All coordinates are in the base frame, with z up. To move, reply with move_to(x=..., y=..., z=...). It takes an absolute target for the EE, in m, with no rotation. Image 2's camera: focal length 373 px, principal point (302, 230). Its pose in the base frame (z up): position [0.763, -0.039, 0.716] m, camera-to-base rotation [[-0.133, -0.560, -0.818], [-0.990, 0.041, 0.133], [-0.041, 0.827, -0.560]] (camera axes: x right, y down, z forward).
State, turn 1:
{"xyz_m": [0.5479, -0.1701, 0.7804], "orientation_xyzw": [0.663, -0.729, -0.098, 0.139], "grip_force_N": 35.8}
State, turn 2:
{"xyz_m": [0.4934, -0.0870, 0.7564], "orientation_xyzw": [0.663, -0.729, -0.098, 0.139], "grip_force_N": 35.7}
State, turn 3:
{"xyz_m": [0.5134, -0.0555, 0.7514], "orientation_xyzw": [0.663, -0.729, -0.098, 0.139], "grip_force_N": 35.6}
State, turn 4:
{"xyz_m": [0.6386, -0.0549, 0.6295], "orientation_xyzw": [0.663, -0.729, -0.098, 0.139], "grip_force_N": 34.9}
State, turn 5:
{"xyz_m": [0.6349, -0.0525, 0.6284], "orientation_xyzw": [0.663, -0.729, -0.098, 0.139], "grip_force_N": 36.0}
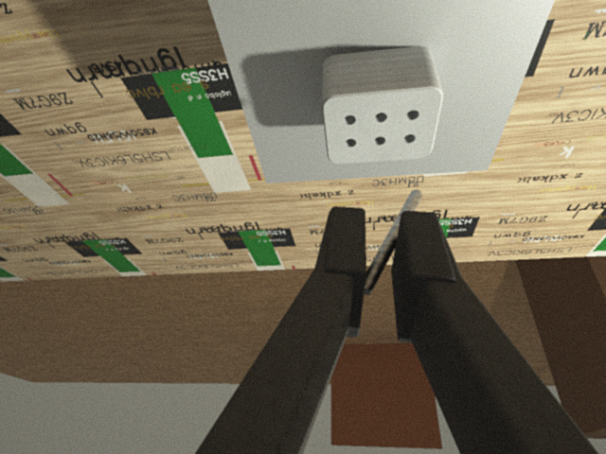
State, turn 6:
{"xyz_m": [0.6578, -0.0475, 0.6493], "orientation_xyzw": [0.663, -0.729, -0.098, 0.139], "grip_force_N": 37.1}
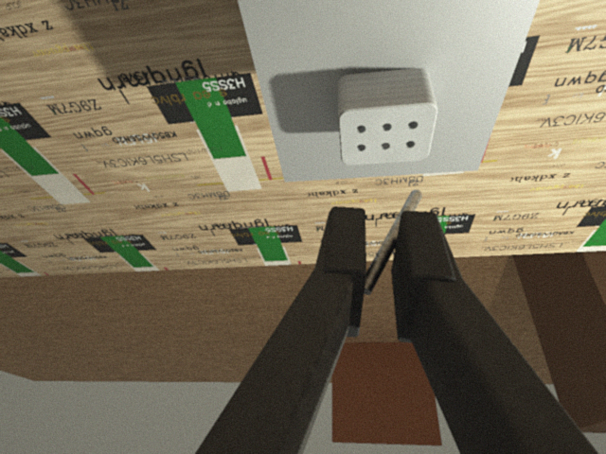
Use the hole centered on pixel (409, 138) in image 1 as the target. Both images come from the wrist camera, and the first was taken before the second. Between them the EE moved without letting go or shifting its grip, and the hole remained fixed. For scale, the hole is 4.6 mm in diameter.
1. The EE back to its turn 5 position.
move_to(x=0.6349, y=-0.0525, z=0.6284)
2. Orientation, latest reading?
[0.663, -0.729, -0.098, 0.139]
